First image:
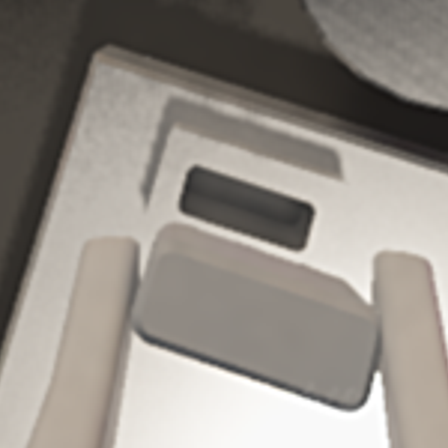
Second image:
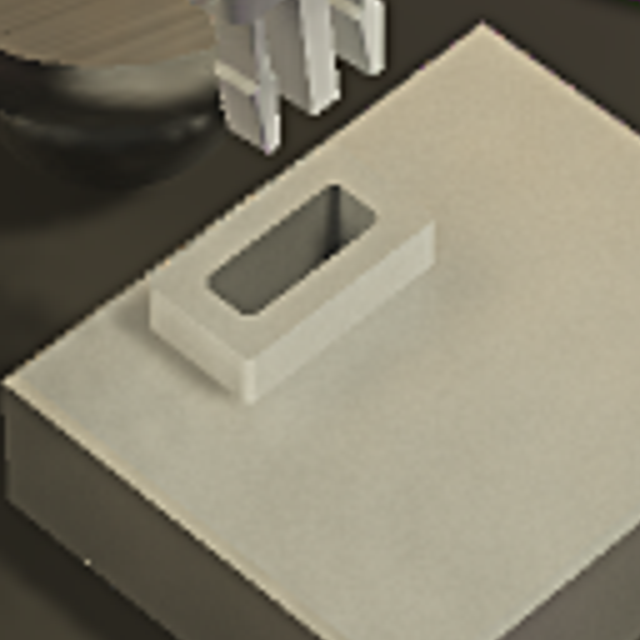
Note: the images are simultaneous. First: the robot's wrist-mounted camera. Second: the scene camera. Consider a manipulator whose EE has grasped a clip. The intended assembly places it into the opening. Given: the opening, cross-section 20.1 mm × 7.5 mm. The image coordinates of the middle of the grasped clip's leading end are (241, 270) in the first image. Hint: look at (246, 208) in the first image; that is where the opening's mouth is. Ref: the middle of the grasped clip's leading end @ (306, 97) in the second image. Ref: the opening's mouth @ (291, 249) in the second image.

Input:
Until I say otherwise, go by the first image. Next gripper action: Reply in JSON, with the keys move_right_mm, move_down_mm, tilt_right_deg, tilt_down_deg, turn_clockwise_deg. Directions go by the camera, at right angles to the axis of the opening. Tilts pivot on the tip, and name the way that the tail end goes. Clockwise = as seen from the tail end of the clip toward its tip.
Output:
{"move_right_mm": 0.8, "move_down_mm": -2.3, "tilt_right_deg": -2, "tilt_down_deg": 7, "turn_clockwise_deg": 0}
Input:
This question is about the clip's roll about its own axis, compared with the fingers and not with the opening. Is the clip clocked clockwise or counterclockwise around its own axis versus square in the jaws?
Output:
Clockwise
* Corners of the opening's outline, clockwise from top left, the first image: (189, 161), (318, 204), (304, 256), (174, 212)
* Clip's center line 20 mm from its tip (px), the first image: (249, 295)
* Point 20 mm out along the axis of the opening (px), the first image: (247, 240)
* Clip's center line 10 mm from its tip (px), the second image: (296, 24)
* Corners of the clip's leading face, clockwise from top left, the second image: (226, 127), (343, 41), (385, 67), (268, 153)
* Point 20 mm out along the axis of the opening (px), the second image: (290, 121)
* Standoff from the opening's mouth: 25.6 mm
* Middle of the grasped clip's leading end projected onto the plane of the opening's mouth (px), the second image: (307, 262)
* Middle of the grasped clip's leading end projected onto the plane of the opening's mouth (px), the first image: (241, 224)
